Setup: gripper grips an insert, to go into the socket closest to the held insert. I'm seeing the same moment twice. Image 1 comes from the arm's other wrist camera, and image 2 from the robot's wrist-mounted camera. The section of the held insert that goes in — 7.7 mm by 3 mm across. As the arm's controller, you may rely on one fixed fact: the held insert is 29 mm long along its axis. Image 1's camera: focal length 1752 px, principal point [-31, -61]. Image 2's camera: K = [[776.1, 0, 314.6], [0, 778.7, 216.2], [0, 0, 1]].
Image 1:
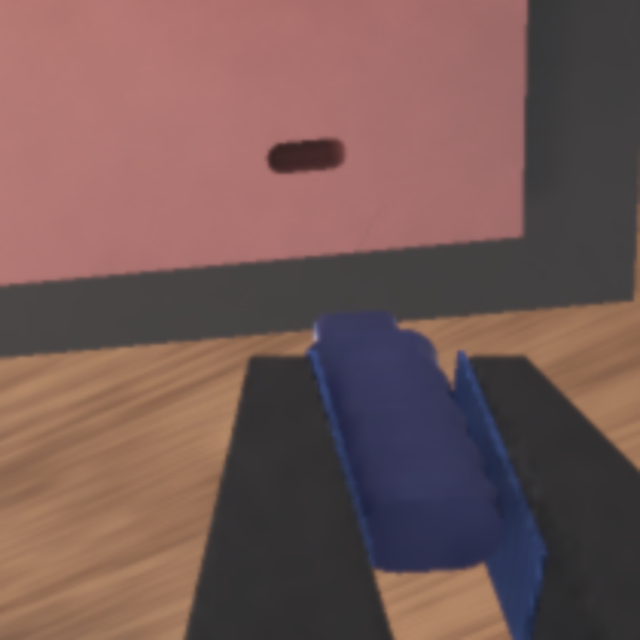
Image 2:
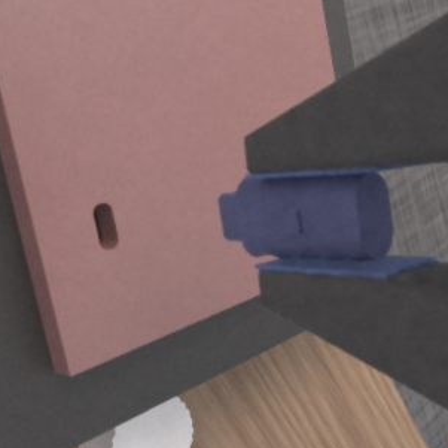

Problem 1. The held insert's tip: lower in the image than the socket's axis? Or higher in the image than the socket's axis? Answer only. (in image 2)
Higher
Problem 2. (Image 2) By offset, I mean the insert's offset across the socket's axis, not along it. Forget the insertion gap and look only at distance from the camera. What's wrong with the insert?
Too far from the camera.
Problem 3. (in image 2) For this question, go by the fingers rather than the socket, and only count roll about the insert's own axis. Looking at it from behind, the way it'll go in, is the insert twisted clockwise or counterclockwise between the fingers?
counterclockwise
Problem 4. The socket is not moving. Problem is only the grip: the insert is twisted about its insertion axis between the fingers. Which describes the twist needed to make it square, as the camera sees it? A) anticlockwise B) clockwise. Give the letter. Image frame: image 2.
B
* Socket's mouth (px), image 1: [306, 156]
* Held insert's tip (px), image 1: [353, 324]
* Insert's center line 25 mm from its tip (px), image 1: [418, 502]
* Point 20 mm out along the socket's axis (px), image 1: [341, 260]
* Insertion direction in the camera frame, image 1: [0.00, -0.41, 0.91]
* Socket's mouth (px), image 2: [106, 226]
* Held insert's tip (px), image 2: [227, 216]
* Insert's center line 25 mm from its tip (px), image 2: [352, 215]
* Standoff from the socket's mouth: 33.2 mm
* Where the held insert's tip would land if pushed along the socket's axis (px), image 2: [114, 216]
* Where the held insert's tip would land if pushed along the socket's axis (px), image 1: [293, 140]
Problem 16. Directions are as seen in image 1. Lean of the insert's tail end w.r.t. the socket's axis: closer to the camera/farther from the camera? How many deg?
Closer, 3°
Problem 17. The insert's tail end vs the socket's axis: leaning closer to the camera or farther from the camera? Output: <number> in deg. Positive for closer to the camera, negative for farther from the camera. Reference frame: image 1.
3
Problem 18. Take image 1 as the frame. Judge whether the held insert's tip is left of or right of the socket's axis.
Left
